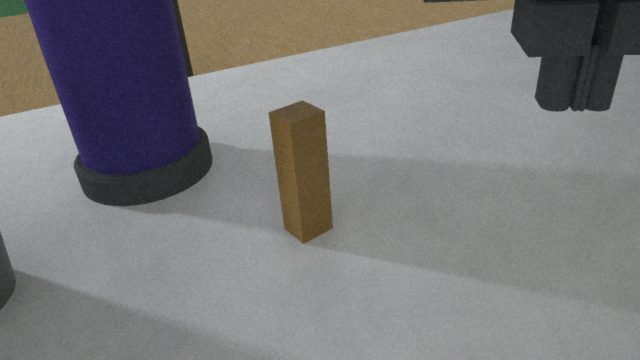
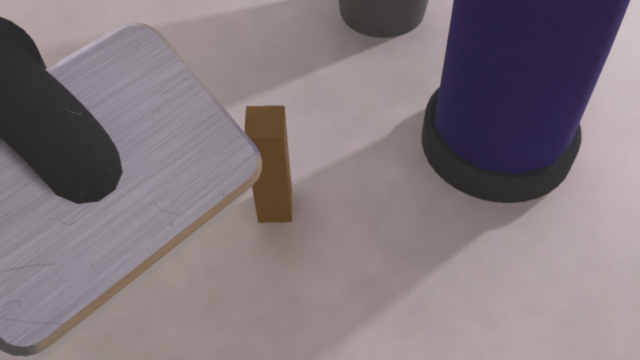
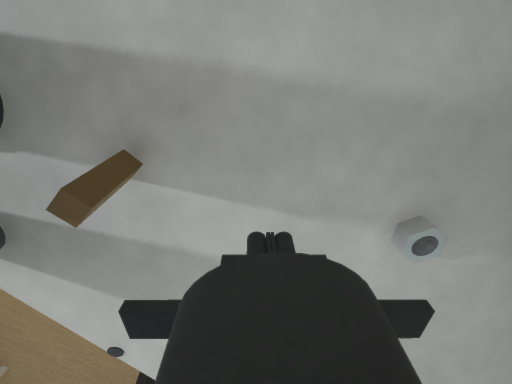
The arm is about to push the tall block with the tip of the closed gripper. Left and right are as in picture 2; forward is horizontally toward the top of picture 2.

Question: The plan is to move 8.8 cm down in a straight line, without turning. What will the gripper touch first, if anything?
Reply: The table
